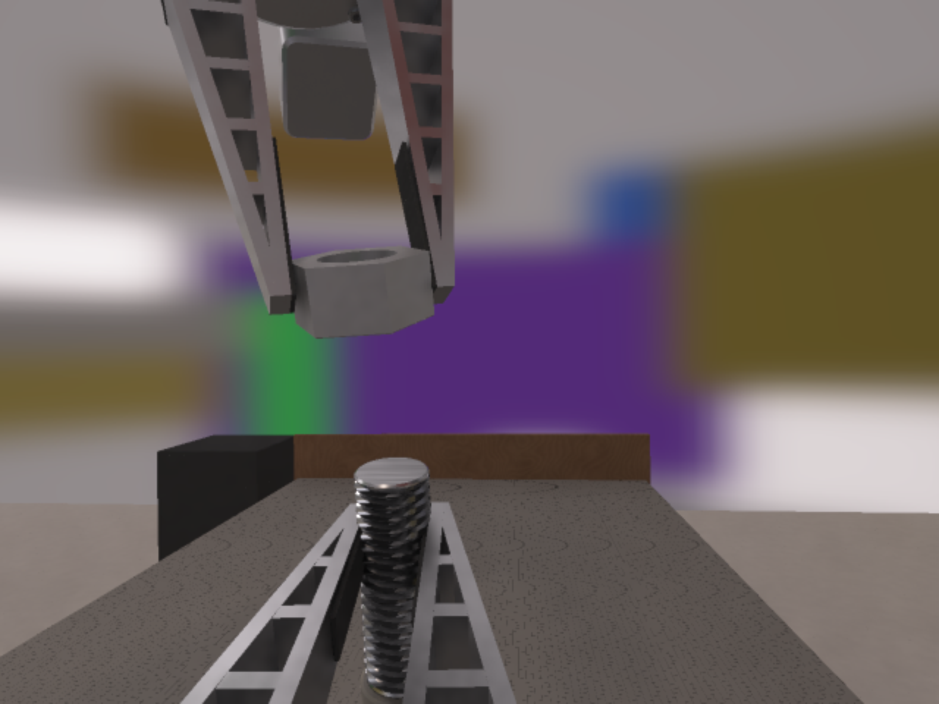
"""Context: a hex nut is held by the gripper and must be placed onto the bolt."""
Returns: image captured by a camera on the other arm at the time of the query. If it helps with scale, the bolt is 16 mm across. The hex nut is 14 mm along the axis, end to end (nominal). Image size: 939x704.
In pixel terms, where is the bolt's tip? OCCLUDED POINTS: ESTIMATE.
[391, 470]
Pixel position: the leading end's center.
[365, 320]
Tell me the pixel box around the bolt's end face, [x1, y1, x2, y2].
[356, 457, 426, 484]
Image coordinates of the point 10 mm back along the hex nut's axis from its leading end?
[359, 273]
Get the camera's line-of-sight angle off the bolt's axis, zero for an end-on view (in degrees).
68°
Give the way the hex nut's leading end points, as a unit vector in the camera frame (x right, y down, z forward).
[0.07, 0.95, 0.29]
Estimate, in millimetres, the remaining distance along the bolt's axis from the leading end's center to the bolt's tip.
30 mm
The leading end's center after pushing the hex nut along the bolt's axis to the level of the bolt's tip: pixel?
[372, 455]
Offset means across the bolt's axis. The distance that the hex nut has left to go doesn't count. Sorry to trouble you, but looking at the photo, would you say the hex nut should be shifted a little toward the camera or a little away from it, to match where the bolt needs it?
toward
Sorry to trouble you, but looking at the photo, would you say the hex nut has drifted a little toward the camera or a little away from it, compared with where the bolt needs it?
away
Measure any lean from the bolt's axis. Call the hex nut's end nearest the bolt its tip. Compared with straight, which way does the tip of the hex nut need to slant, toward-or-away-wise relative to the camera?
Toward the camera
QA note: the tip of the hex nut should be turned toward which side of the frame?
Left
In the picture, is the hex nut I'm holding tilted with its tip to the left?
No
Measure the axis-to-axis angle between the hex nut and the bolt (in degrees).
7°
